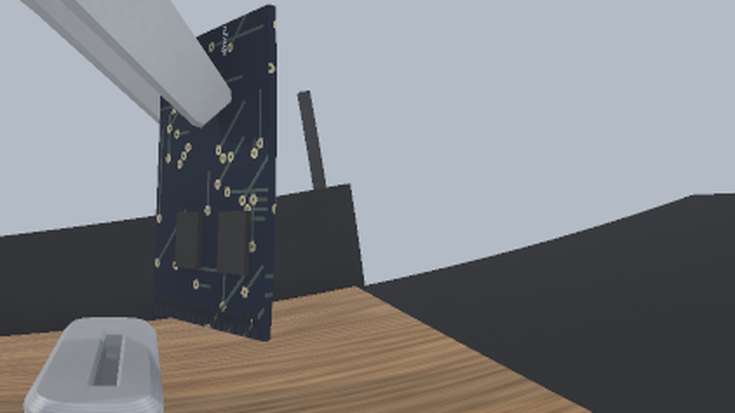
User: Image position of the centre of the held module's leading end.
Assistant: [203, 325]

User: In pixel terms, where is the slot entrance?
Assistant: [110, 353]

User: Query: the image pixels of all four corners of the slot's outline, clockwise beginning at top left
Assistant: [105, 331], [122, 331], [115, 384], [92, 384]

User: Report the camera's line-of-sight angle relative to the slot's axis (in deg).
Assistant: 76°

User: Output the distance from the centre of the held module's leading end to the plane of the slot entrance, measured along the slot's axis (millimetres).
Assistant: 5 mm

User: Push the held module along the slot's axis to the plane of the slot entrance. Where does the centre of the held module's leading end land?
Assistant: [203, 352]

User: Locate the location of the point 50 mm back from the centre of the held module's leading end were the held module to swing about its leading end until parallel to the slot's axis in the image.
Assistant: [202, 43]

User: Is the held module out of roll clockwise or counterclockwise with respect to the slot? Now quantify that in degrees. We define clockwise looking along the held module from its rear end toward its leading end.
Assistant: Counterclockwise, 27°

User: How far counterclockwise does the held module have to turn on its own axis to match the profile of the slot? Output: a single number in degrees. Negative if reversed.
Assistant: -27

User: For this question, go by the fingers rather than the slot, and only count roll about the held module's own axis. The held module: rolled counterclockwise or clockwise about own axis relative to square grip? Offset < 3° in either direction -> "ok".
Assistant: Counterclockwise

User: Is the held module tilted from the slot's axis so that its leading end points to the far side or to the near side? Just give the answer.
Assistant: Near side

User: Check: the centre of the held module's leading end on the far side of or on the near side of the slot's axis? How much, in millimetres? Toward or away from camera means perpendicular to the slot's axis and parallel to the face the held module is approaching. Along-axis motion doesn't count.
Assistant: Far side, 1 mm
